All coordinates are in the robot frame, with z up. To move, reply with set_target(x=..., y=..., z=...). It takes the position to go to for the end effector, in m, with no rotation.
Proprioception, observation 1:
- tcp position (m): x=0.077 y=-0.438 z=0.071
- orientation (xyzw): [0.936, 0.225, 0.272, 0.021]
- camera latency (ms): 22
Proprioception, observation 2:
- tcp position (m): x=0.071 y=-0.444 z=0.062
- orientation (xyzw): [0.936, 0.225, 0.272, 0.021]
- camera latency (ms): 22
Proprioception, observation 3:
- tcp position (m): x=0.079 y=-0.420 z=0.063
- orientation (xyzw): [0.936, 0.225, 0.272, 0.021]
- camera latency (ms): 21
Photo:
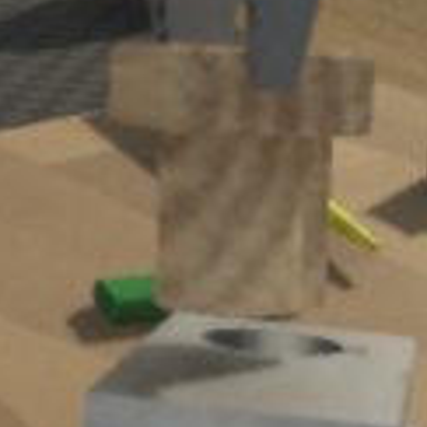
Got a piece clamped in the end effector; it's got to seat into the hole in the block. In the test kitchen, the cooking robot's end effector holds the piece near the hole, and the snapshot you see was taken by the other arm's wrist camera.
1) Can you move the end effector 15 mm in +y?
set_target(x=0.079, y=-0.405, z=0.063)
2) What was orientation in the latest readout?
[0.936, 0.225, 0.272, 0.021]
